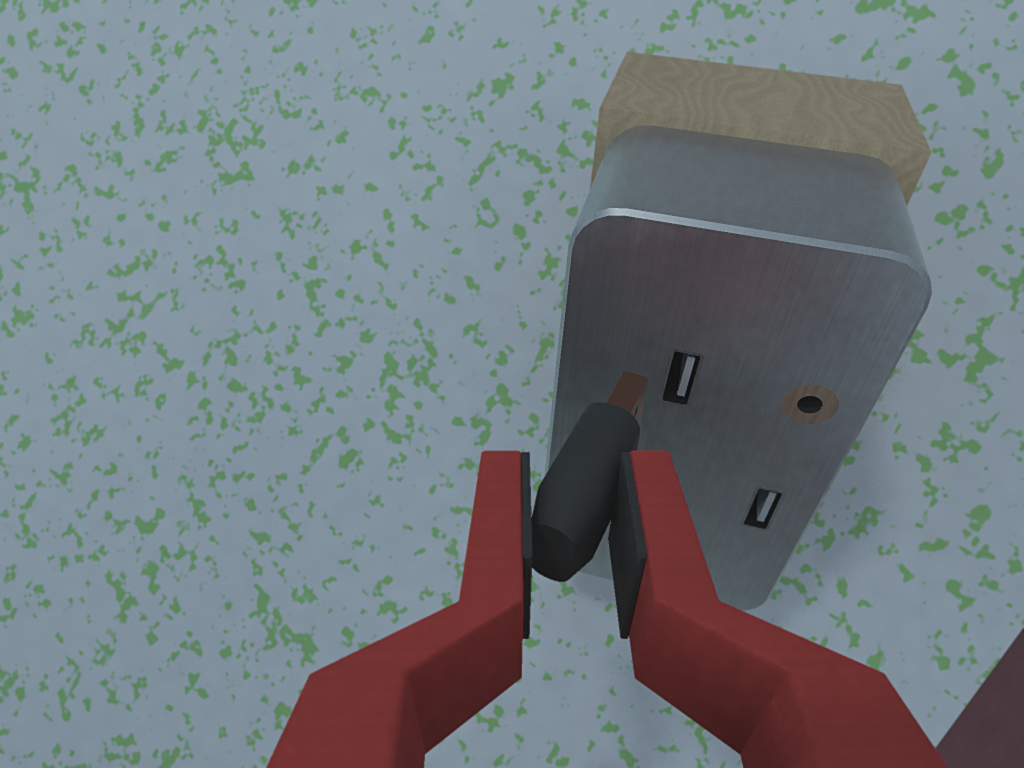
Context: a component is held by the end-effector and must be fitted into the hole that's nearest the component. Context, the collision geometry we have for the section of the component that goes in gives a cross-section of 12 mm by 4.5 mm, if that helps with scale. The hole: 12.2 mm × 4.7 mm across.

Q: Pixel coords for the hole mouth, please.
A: (680, 378)

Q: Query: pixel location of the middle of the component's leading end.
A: (632, 398)

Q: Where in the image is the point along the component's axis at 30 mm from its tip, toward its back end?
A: (568, 518)

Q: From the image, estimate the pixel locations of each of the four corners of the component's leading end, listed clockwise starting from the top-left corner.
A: (624, 369), (648, 376), (640, 426), (616, 418)

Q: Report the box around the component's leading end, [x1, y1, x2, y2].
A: [616, 369, 648, 426]

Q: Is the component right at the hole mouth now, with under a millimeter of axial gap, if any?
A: No

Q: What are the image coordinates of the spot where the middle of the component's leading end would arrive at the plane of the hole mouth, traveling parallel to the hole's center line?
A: (637, 372)

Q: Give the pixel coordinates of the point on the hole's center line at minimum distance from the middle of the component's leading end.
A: (677, 405)

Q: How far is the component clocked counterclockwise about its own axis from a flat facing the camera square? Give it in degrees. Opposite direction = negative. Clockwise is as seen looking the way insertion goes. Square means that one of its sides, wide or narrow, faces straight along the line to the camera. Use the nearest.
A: 14

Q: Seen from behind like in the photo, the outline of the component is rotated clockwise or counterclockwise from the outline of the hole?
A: counterclockwise

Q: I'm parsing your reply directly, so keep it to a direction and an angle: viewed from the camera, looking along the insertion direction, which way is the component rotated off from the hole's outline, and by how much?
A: counterclockwise 2°

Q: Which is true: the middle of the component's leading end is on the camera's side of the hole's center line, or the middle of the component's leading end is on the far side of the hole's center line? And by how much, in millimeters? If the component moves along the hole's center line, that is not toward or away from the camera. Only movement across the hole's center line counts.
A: Far side, 0.2 mm

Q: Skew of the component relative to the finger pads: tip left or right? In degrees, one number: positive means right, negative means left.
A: 26
